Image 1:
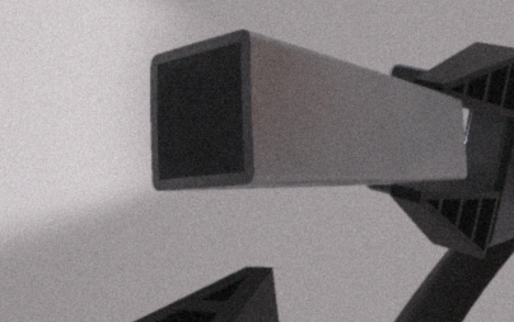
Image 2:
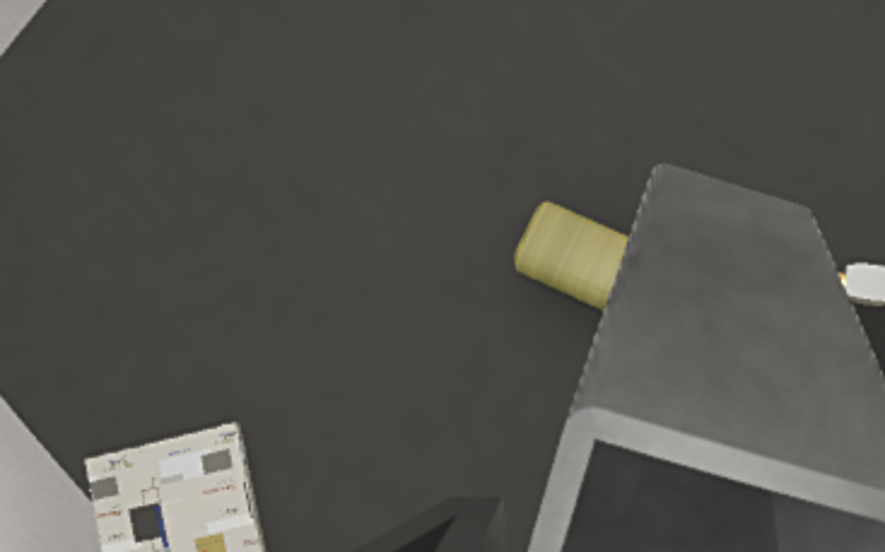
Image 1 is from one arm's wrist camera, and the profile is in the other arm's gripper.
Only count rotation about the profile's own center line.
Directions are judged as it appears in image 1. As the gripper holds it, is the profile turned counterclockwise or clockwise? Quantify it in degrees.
17 degrees counterclockwise
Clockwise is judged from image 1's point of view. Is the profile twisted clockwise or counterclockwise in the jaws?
counterclockwise
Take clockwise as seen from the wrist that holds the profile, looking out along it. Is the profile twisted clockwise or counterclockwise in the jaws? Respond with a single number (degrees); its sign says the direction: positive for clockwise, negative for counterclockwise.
17
